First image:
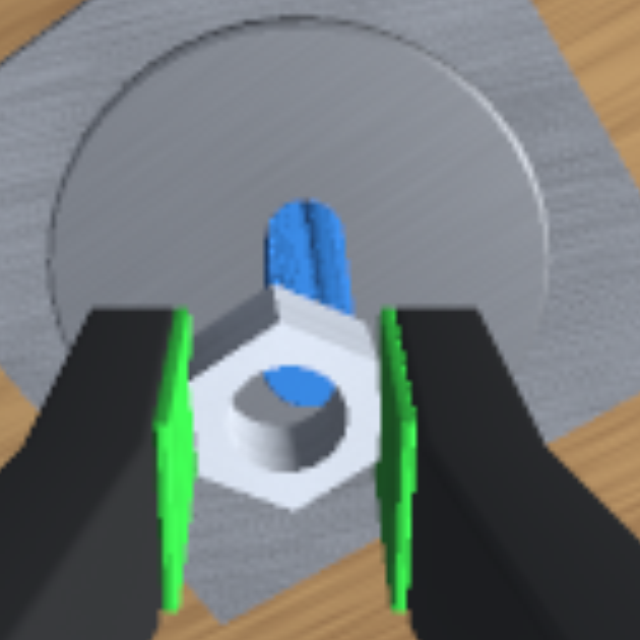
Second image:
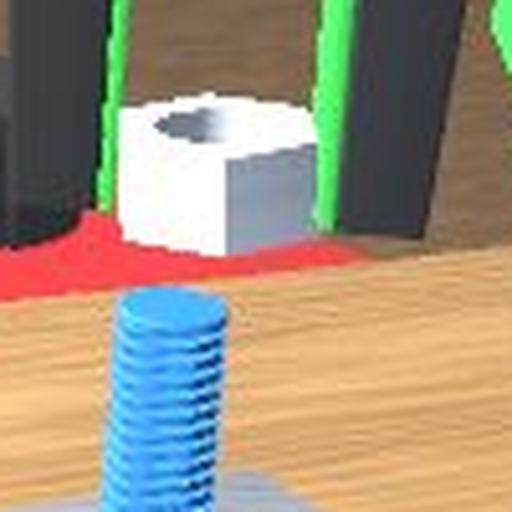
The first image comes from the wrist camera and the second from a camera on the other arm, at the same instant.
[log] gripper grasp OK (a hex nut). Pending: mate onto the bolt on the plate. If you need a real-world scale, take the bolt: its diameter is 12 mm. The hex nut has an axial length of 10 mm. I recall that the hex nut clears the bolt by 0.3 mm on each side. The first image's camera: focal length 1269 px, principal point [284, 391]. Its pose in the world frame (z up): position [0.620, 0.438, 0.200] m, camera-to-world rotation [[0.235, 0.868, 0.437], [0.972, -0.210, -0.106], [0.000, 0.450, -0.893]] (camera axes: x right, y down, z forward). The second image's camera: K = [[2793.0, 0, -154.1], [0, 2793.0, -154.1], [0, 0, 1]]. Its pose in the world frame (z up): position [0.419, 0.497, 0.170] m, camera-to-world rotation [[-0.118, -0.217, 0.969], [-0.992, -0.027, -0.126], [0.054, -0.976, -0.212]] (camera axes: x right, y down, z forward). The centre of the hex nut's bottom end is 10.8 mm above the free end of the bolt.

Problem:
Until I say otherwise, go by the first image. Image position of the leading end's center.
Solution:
[279, 375]

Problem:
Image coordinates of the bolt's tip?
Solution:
[309, 365]

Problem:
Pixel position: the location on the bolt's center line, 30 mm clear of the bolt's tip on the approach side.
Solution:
[315, 498]

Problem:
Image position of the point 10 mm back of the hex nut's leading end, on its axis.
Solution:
[287, 419]

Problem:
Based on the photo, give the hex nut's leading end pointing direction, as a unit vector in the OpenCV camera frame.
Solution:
[-0.08, -0.46, 0.88]

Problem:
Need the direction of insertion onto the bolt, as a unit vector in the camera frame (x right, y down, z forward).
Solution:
[0.00, -0.45, 0.89]

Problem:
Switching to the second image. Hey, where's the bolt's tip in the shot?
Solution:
[173, 305]

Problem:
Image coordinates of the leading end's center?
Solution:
[216, 222]

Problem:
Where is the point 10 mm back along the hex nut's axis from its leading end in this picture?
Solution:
[216, 127]

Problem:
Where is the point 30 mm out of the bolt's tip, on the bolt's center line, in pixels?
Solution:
[196, 26]

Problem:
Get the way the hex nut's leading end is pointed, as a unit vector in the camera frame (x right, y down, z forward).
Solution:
[0.03, 0.98, 0.19]

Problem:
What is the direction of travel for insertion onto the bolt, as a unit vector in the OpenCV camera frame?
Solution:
[-0.05, 0.98, 0.21]

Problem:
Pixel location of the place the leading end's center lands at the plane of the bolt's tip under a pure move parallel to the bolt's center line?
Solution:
[207, 323]

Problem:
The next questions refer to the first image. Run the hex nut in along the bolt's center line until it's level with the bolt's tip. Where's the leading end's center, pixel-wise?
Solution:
[279, 335]

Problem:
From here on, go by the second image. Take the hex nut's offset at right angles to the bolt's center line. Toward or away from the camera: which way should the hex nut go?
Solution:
Away from the camera

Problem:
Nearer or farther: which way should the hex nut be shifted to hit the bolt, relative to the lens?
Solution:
Farther

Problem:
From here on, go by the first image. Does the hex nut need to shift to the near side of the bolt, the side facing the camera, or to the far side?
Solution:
far

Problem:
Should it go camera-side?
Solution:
No.
